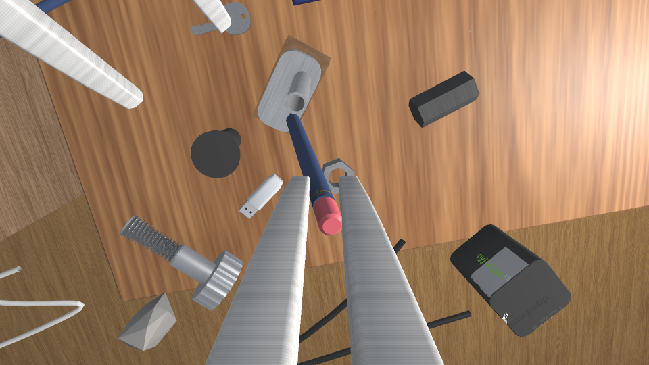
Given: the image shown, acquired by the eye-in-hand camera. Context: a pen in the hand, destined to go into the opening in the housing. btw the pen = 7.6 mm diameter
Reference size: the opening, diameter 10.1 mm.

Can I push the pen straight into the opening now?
No. Swing the pen's back end 10 deg left and 4 deg away from the camera, pivoting on its leading end. Move the pen 0.16 cm right and 0.37 cm towards the camera. Then push it straight in.
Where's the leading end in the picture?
(290, 113)
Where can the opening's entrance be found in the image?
(296, 103)
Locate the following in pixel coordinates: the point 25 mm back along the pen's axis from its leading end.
(295, 126)
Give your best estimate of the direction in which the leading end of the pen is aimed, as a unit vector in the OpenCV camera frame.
[-0.18, -0.44, 0.88]
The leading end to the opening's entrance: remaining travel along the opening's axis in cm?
1.14 cm
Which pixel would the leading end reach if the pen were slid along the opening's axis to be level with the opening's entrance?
(292, 108)
